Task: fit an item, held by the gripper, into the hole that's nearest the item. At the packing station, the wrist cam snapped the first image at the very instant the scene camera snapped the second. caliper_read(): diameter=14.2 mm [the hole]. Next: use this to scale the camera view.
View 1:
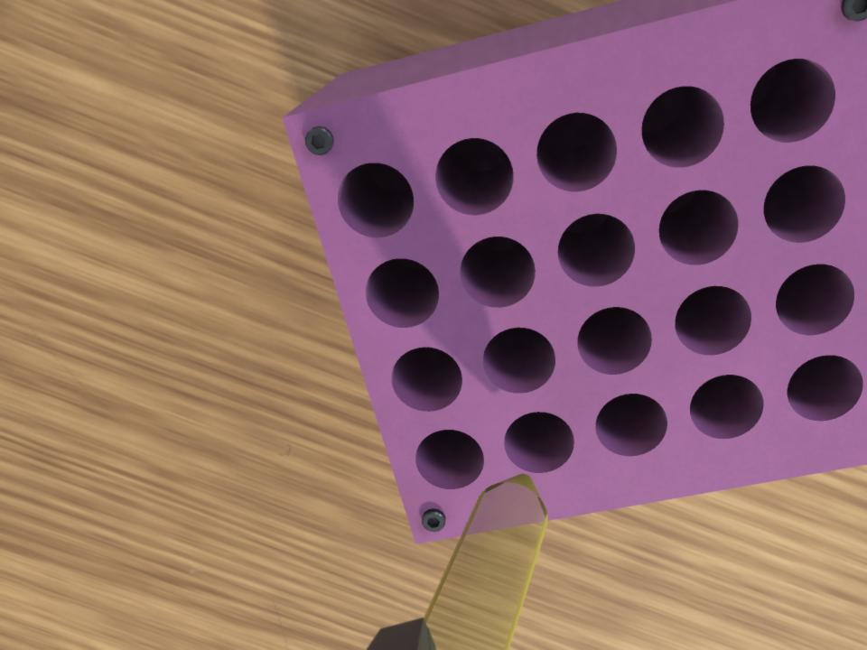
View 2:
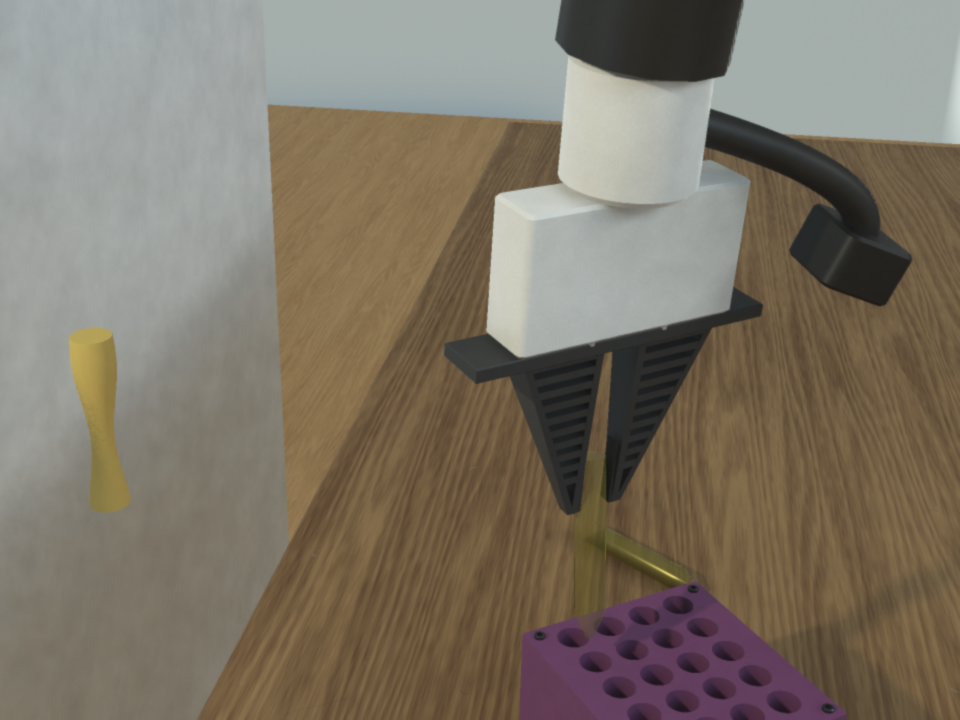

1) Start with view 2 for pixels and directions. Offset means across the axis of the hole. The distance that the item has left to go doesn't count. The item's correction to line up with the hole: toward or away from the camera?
Toward
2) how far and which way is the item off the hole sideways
3.3 mm left
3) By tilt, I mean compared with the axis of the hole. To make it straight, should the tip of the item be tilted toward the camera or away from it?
The tip should be tilted 12.0° away from the camera.
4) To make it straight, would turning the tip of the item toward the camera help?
No
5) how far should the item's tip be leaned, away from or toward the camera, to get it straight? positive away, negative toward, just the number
+12.0°
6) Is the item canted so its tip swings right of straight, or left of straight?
Right
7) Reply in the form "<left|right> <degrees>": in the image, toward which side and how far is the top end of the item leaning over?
left 3.5
